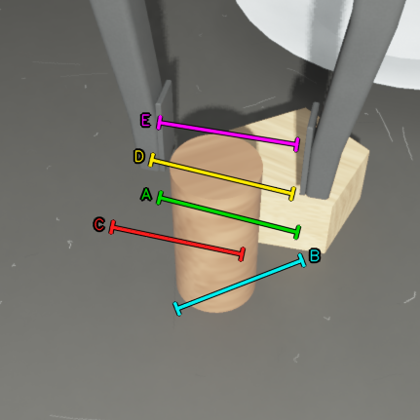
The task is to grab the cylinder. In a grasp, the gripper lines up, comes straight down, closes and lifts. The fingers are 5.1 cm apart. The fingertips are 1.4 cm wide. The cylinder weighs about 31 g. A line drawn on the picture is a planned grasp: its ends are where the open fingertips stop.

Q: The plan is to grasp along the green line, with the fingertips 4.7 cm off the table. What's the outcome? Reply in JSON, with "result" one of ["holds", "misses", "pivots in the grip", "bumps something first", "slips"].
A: {"result": "holds"}
